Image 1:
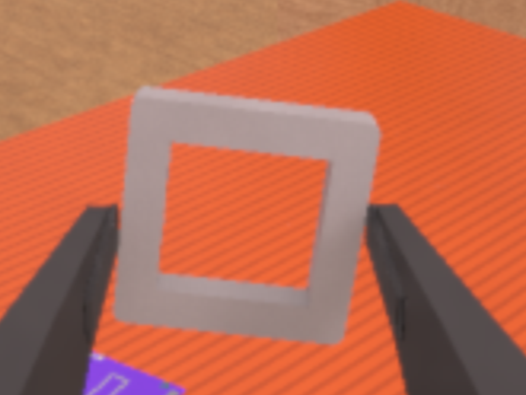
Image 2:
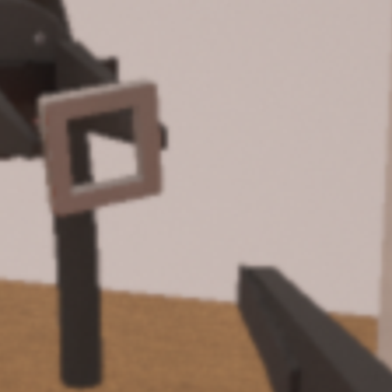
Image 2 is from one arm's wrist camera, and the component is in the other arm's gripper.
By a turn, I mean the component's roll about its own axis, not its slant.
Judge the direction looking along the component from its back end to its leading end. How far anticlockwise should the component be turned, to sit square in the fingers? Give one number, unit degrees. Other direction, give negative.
7.2
